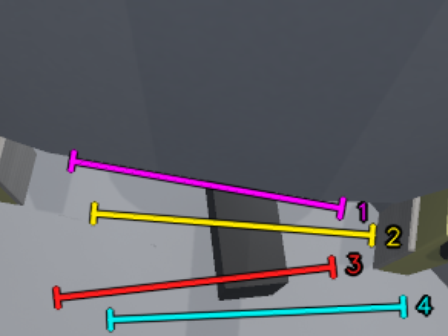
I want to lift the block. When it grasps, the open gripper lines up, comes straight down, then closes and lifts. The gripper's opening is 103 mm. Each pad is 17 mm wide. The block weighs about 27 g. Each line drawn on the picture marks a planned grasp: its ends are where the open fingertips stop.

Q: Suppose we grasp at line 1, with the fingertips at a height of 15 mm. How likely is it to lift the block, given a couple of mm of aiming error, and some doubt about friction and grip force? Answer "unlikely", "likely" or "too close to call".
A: likely
